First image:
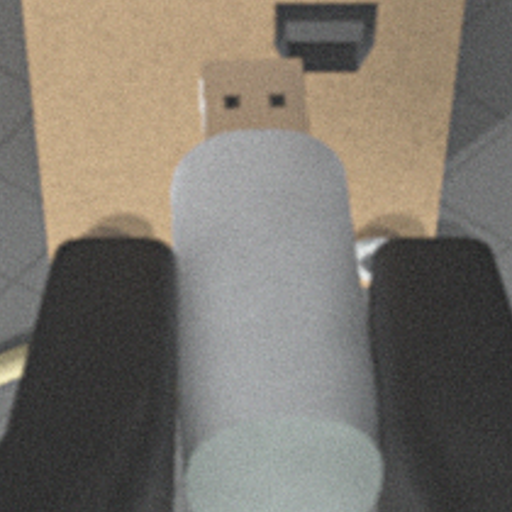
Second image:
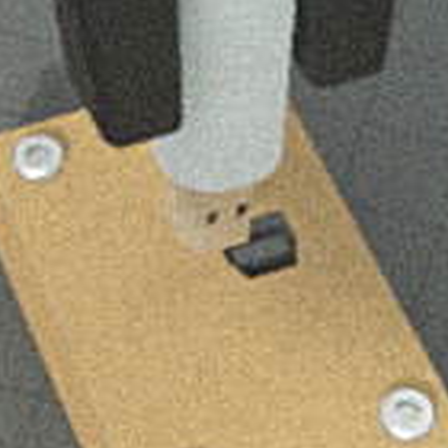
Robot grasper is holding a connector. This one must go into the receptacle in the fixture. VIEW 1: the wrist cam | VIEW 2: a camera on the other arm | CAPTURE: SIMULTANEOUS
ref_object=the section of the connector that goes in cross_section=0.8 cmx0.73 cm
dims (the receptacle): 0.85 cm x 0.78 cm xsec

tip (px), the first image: [250, 94]
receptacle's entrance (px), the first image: [324, 38]
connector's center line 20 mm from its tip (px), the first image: [264, 260]
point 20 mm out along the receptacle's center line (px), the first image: [333, 213]
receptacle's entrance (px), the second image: [260, 245]
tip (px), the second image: [211, 226]
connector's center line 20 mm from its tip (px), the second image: [219, 96]
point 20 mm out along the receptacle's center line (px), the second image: [271, 136]
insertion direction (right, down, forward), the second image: [0.00, 0.64, 0.77]
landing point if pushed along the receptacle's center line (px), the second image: [208, 261]
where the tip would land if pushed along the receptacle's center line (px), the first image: [249, 37]
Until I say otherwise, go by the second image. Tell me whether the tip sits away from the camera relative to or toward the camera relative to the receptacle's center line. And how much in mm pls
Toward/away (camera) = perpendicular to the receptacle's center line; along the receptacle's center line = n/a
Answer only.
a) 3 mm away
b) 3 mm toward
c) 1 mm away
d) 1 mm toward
b
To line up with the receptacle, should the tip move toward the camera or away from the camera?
away
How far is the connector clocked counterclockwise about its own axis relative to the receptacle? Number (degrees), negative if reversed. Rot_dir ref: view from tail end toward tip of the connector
0.0
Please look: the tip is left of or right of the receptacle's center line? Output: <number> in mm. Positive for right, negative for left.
-6
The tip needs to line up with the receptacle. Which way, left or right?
right
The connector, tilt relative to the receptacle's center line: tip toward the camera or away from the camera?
toward
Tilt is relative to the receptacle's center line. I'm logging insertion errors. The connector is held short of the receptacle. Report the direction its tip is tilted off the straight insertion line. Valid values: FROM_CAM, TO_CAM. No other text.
TO_CAM
